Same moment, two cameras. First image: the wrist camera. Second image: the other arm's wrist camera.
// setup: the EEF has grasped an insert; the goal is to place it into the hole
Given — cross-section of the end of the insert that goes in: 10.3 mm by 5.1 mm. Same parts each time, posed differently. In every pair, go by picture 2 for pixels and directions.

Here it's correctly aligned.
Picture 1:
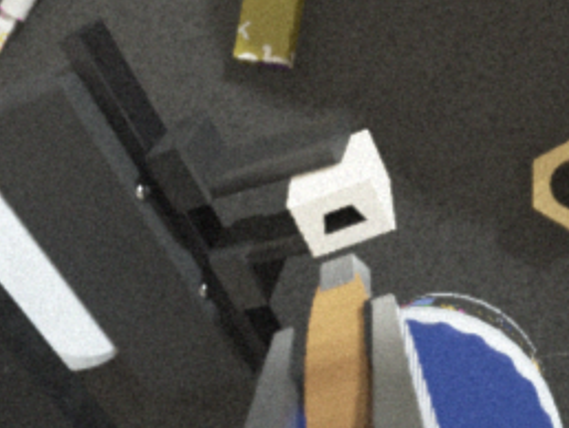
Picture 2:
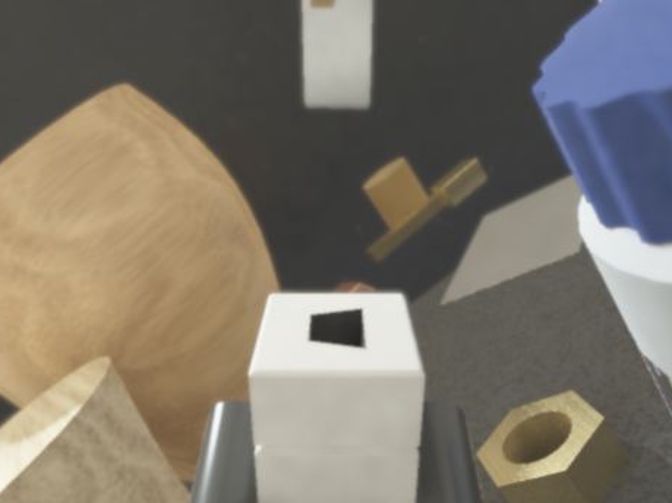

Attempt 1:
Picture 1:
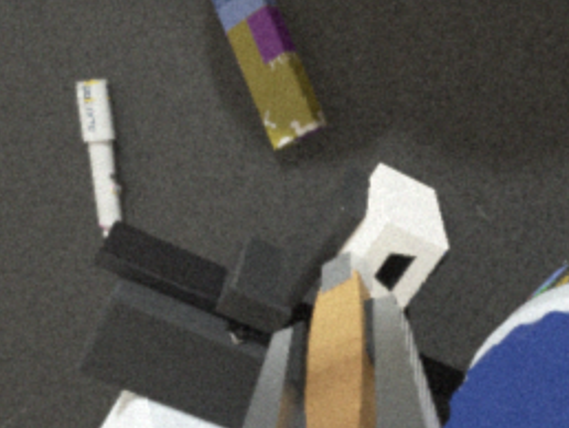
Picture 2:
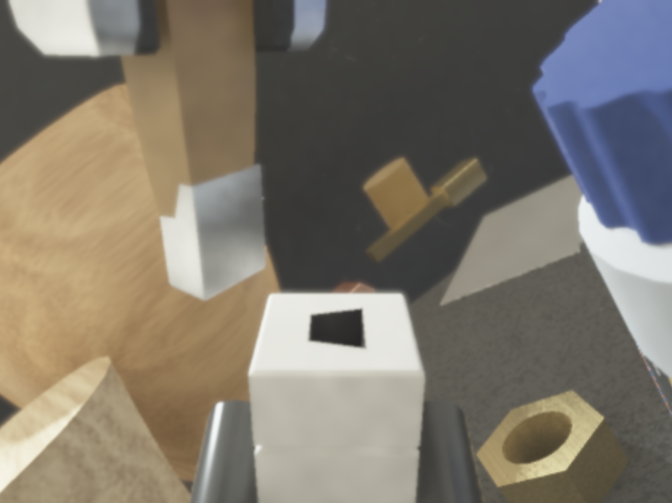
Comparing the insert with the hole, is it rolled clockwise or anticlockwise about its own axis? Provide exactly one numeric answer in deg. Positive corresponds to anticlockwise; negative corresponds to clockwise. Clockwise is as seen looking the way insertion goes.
-27
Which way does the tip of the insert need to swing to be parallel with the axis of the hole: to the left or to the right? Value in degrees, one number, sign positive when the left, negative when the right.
0
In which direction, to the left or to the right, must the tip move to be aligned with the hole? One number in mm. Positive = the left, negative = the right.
-11.7
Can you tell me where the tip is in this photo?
(214, 279)
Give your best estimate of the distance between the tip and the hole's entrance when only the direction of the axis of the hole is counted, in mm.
5.2 mm

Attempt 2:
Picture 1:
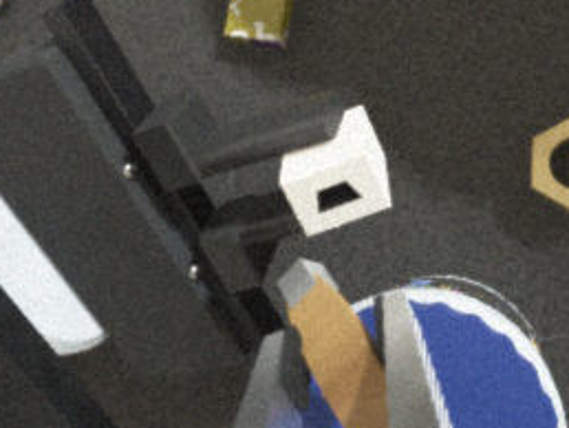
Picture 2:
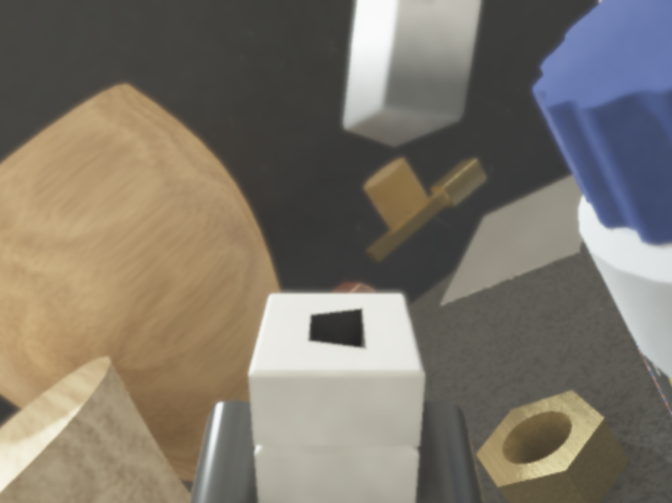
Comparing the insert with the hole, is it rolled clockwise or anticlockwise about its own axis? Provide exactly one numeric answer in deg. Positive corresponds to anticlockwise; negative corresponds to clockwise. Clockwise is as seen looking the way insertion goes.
20
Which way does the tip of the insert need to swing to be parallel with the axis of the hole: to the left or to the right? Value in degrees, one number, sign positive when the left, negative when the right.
-7
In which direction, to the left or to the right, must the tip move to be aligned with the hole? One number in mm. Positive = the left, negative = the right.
4.4
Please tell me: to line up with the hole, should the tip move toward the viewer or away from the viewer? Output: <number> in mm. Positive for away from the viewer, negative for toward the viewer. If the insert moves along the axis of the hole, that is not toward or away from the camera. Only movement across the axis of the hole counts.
10.4
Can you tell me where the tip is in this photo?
(393, 127)
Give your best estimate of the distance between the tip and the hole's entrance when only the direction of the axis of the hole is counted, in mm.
19.4 mm

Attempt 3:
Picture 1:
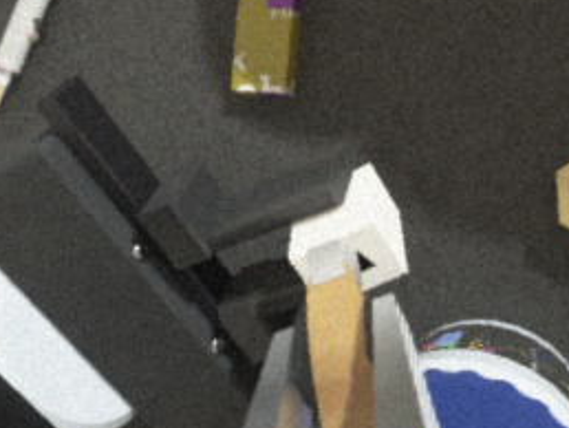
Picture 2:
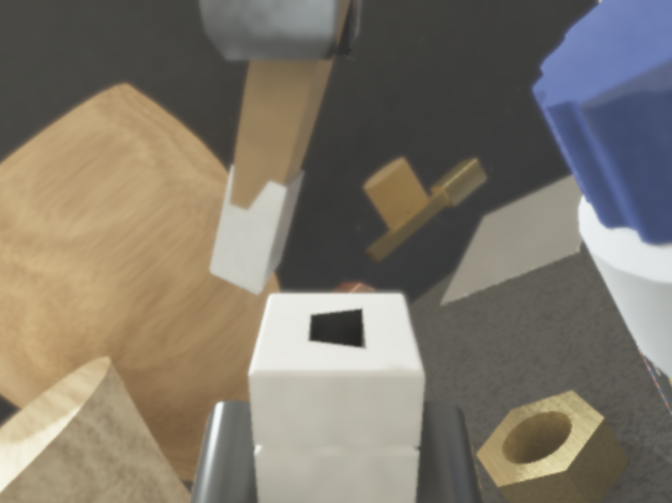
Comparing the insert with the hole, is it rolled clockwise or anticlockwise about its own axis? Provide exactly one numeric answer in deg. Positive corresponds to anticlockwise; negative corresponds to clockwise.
-6
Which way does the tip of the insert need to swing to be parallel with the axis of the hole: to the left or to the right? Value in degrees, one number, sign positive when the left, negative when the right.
-17
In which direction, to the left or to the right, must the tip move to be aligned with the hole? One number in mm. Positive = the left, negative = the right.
-8.9
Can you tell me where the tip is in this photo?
(244, 271)
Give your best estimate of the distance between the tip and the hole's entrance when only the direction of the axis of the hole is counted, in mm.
5.7 mm

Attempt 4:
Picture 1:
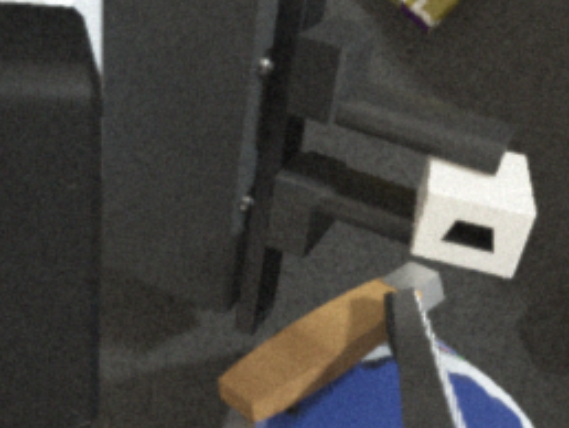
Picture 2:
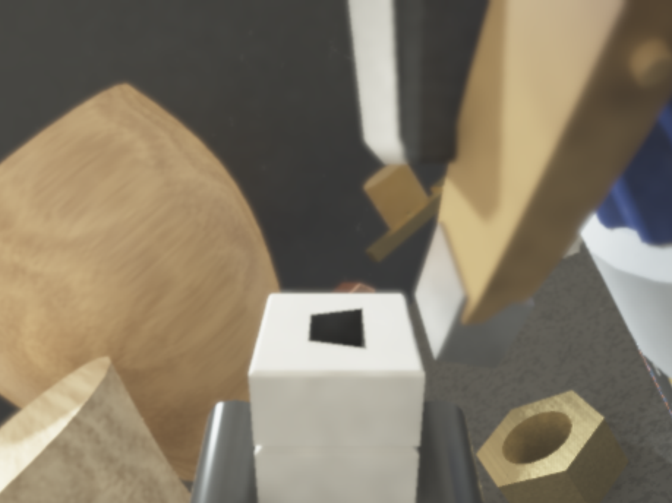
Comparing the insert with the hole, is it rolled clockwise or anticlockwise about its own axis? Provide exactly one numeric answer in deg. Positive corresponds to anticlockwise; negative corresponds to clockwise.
13
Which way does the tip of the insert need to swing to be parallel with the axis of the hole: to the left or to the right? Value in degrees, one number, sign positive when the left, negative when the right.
-8
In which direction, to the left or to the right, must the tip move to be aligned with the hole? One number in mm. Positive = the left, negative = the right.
10.8
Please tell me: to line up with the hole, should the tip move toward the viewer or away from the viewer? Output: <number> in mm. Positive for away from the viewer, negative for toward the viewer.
5.7
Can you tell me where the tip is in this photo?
(451, 325)
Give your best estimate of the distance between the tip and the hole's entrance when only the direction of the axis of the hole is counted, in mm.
2.8 mm

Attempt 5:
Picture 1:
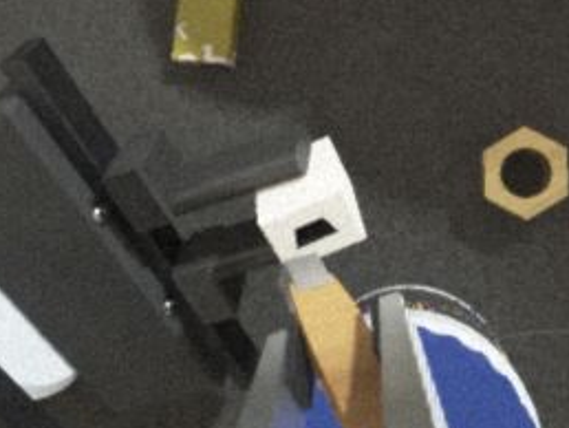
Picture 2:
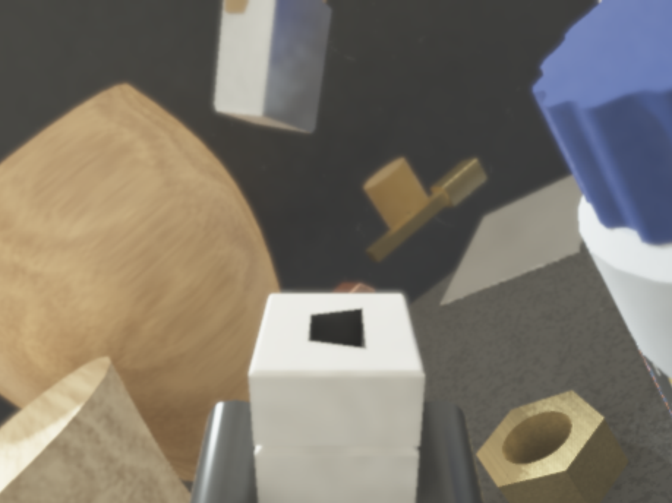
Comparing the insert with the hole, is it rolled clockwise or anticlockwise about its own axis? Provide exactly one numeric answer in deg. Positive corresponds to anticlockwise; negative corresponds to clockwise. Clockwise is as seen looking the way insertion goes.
-22
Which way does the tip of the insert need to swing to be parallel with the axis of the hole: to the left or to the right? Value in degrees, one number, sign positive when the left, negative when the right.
-10
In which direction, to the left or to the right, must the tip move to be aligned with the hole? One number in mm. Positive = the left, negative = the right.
-6.2
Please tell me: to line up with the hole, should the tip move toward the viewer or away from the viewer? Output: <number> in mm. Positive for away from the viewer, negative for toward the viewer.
1.8
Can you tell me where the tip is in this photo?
(262, 121)
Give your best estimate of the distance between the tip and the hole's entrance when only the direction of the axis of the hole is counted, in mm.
19.0 mm
